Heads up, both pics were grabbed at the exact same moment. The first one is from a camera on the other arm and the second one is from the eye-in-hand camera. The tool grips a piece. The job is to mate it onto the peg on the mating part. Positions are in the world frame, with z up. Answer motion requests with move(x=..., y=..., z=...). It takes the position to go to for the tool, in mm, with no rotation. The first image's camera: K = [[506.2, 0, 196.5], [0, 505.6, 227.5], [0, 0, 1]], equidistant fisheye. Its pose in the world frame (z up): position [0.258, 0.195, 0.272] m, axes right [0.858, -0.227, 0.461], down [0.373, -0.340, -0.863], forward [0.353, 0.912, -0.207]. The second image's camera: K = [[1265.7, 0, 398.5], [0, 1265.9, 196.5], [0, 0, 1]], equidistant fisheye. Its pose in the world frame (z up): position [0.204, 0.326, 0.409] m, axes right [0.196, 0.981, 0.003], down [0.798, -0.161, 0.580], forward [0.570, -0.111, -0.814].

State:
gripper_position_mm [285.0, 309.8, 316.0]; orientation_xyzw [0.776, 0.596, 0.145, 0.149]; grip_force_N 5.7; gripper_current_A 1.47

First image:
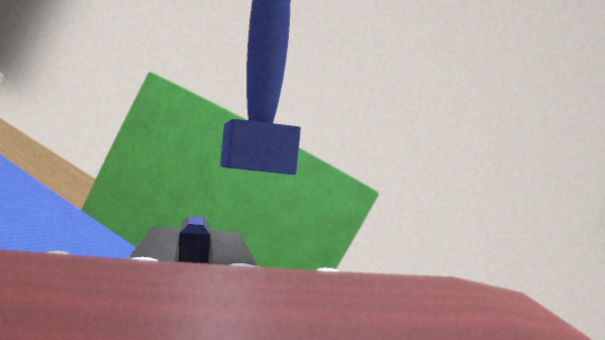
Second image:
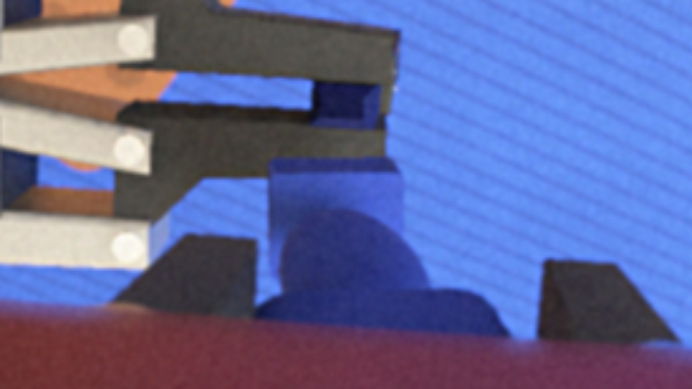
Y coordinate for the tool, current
309.8 mm
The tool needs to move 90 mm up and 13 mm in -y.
move(x=285.0, y=296.8, z=406.0)
